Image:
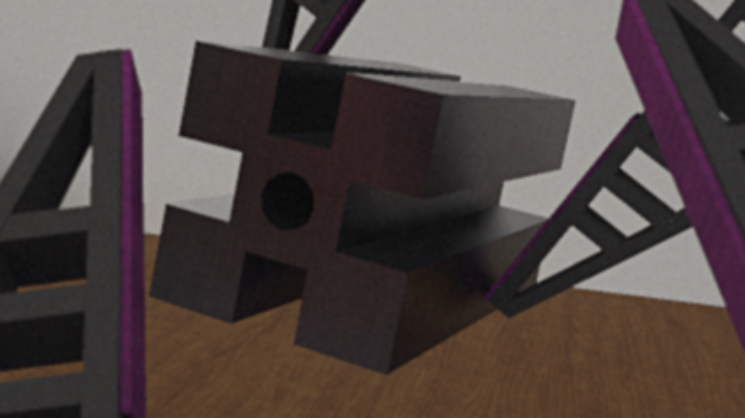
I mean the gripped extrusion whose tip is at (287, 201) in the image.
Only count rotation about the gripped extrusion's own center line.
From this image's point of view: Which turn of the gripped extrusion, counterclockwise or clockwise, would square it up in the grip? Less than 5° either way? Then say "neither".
Clockwise
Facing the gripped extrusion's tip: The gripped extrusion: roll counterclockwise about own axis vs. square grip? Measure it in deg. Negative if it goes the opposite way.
27
